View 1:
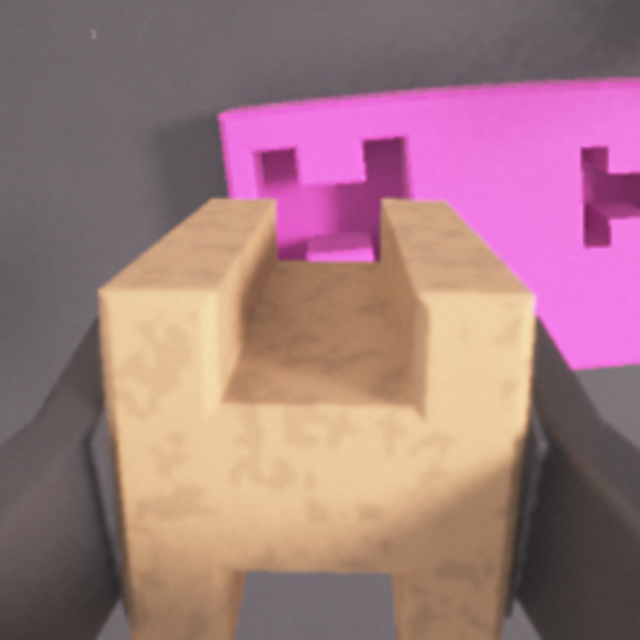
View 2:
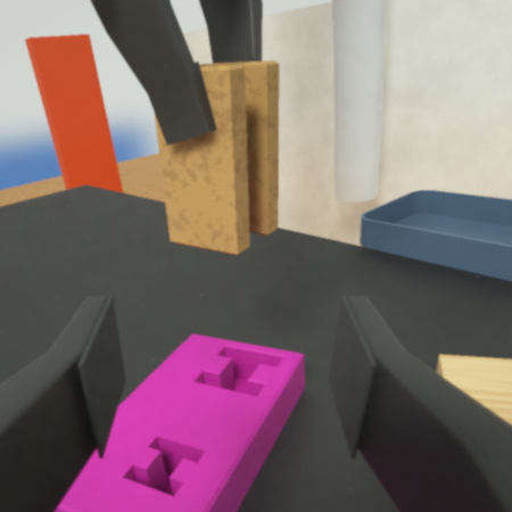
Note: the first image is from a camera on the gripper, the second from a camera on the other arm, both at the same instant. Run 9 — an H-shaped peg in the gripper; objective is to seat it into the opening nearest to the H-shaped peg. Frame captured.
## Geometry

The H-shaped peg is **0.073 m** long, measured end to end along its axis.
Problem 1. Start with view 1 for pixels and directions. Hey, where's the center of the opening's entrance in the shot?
(335, 218)
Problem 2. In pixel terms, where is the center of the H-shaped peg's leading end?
(328, 309)
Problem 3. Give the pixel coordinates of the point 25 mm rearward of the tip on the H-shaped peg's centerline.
(325, 350)
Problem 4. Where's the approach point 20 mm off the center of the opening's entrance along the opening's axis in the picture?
(335, 234)
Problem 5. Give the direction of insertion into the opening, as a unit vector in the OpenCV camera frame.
[0.02, -0.36, 0.93]
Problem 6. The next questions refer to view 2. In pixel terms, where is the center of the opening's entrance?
(239, 367)
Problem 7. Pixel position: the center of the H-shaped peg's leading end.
(225, 236)
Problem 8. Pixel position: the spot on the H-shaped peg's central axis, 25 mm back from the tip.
(222, 185)
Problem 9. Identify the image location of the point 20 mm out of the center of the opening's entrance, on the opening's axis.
(236, 338)
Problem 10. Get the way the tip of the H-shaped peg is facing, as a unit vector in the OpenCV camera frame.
[0.05, 0.85, 0.53]
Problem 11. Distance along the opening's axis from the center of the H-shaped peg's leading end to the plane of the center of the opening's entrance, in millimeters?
78.6 mm
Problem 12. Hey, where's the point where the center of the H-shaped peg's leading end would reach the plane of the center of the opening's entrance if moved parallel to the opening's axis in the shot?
(239, 366)
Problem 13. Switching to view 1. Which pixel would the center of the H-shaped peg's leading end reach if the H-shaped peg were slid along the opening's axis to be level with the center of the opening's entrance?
(332, 221)
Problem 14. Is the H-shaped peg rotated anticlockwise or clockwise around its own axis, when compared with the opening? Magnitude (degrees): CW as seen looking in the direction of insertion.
6 degrees clockwise
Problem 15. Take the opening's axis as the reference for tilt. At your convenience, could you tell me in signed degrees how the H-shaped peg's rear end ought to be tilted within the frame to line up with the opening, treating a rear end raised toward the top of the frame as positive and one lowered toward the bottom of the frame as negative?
-3°
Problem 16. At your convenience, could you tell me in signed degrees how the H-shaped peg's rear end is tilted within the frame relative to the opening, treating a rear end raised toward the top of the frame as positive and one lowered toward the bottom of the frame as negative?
+3°
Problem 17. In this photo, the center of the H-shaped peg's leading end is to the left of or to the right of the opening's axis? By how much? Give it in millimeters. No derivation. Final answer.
1.0 mm left
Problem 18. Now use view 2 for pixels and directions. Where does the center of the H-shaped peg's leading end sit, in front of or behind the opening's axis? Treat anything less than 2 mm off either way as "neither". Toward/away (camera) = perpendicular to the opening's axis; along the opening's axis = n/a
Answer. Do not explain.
neither
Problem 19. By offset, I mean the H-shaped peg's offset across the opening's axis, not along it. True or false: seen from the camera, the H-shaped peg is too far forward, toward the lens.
False
